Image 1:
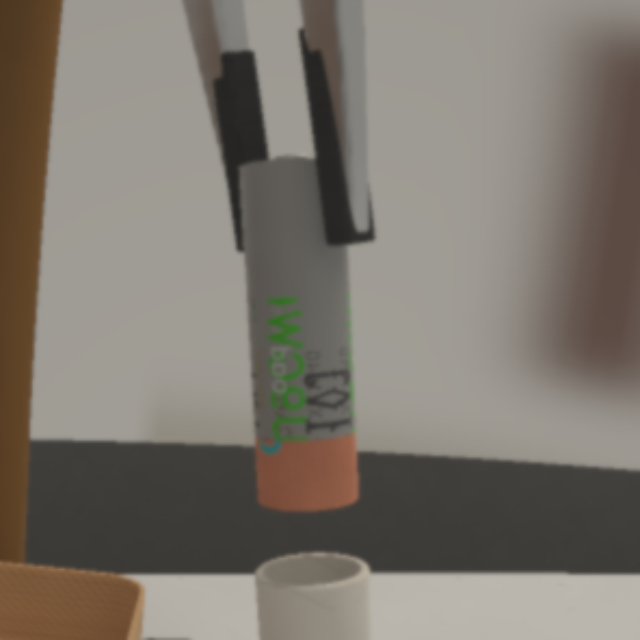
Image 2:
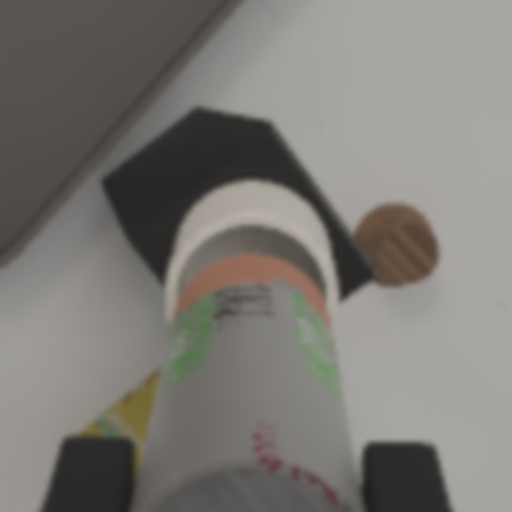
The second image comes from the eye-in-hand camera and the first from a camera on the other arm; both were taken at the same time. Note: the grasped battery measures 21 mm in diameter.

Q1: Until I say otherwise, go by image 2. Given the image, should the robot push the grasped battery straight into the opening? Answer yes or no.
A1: Yes. It's lined up and straight, so guide it straight in.
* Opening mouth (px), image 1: (311, 569)
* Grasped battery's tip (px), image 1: (308, 500)
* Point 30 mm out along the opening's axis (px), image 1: (305, 431)
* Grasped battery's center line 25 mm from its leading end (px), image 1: (302, 381)
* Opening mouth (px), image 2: (251, 299)
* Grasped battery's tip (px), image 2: (251, 331)
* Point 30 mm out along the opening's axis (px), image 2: (250, 365)
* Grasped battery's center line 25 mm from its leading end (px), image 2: (250, 394)
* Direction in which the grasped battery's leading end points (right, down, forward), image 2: [0.02, -0.33, 0.94]
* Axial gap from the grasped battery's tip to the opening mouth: 1.53 cm
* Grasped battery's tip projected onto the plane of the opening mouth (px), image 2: (251, 300)
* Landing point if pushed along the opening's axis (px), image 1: (311, 569)
